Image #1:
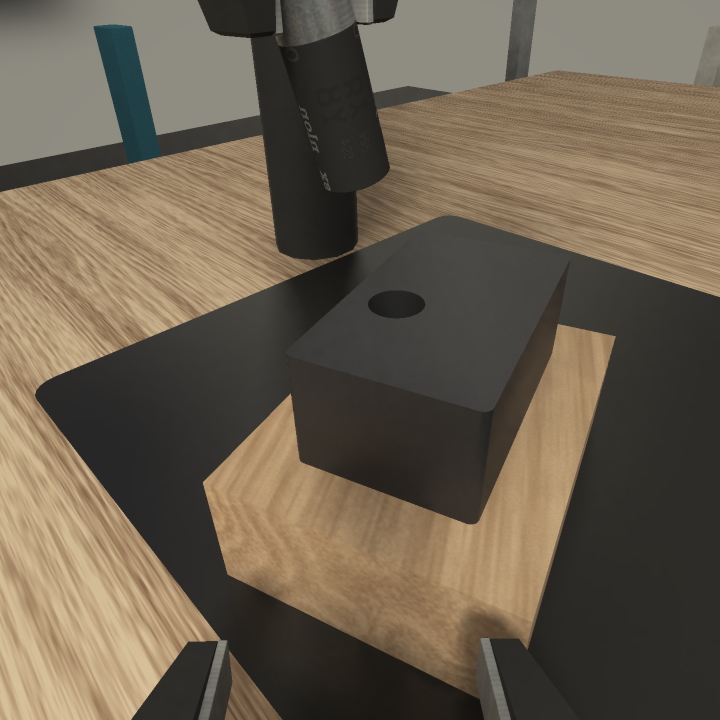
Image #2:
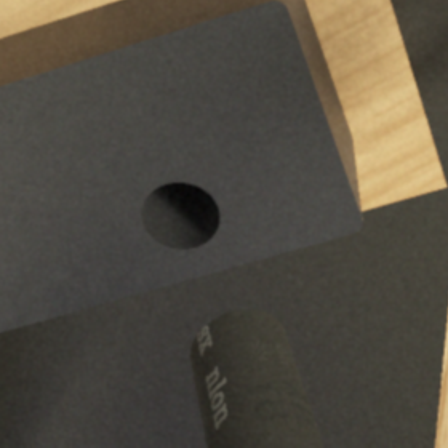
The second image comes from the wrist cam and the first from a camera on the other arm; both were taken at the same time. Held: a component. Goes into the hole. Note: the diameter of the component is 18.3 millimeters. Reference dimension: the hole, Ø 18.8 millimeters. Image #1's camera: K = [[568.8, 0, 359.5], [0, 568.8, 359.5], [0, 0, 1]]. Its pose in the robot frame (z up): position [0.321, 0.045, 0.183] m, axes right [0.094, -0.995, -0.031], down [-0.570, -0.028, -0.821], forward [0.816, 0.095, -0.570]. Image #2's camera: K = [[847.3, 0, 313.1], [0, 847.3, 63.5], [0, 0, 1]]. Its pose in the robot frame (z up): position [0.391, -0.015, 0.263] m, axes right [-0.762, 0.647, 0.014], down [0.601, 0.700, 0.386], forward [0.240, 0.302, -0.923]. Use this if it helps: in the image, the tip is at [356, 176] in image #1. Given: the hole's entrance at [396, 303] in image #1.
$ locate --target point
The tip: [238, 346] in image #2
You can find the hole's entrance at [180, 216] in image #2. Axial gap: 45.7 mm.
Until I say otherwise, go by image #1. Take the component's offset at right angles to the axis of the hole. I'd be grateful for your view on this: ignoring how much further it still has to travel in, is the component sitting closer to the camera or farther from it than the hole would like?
closer
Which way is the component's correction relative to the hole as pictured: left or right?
Right
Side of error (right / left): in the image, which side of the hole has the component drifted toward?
Left
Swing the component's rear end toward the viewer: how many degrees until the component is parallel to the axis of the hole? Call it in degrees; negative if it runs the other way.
-8.2
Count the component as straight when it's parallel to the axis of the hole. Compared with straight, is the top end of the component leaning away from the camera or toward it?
Toward
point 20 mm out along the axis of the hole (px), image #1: [396, 246]
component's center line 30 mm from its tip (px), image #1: [323, 55]
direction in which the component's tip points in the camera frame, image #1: [0.25, 0.71, 0.66]
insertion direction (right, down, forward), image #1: [0.03, 0.82, 0.57]
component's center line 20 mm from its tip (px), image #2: [260, 431]
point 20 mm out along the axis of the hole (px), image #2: [168, 267]
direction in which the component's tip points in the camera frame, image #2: [-0.26, -0.42, 0.87]
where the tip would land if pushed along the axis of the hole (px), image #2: [251, 213]
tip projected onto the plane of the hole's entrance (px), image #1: [361, 324]
